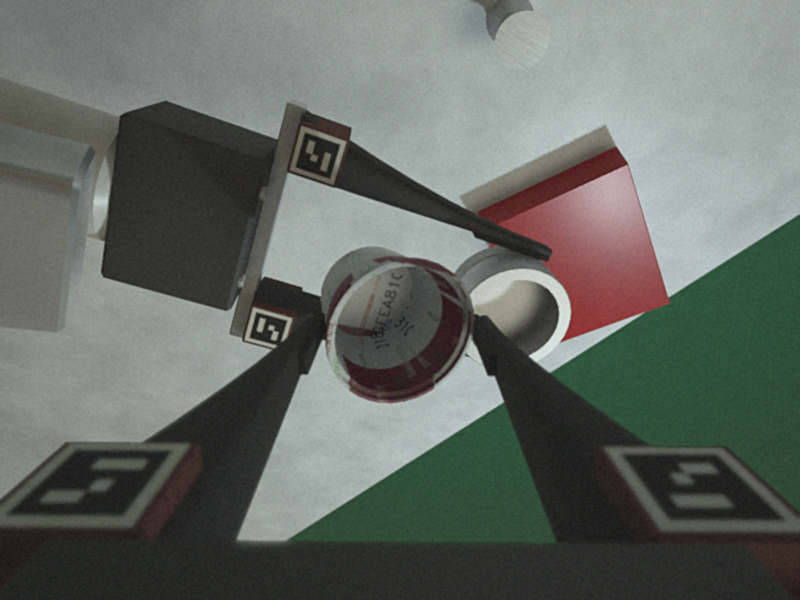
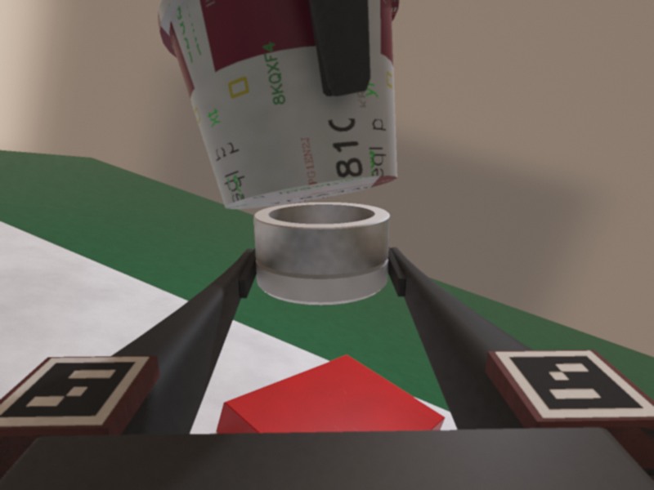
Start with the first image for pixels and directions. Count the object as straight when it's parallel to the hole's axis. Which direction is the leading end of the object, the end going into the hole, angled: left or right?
left
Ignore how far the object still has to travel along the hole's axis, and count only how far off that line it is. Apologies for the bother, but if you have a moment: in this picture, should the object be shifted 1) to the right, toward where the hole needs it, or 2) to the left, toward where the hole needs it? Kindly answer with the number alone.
1
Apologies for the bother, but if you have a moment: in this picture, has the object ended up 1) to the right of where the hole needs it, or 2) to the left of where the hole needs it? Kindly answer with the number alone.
2
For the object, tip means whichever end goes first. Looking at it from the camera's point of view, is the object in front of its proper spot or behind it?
front
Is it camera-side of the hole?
Yes.
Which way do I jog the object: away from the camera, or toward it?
away
